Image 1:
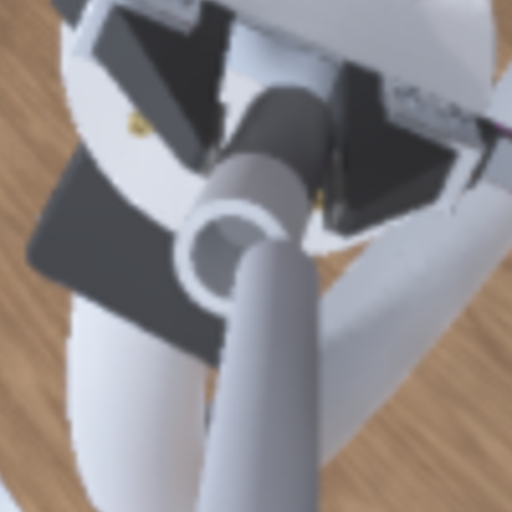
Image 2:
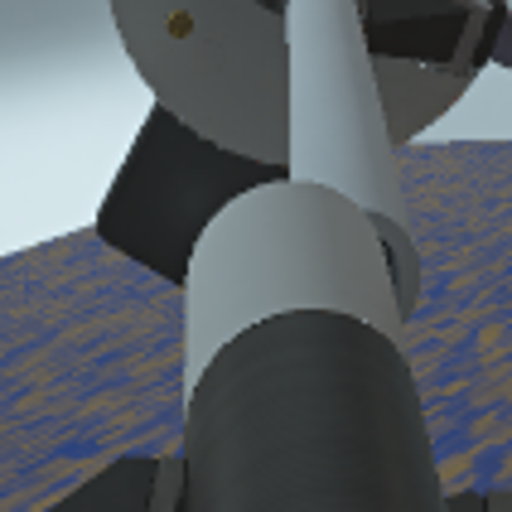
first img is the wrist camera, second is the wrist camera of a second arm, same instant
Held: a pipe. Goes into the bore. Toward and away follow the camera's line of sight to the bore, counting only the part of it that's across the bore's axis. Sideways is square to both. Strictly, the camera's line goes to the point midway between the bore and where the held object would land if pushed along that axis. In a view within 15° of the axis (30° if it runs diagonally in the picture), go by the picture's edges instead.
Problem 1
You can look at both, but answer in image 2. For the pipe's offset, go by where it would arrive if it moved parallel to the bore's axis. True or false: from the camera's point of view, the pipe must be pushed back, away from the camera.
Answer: False
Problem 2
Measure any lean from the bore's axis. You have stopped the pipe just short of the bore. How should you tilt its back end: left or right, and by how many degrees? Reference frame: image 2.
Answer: Left, 2°
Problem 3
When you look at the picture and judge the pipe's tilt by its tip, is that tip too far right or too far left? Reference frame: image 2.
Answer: The tip is too far left.
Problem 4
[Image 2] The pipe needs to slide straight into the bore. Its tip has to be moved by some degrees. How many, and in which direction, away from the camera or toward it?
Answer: 9 degrees, away from the camera.
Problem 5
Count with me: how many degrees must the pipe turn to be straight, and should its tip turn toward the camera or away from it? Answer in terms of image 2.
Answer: 9 degrees, away from the camera.
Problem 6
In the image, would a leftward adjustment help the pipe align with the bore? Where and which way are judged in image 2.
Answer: Yes
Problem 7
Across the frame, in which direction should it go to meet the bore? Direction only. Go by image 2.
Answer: left
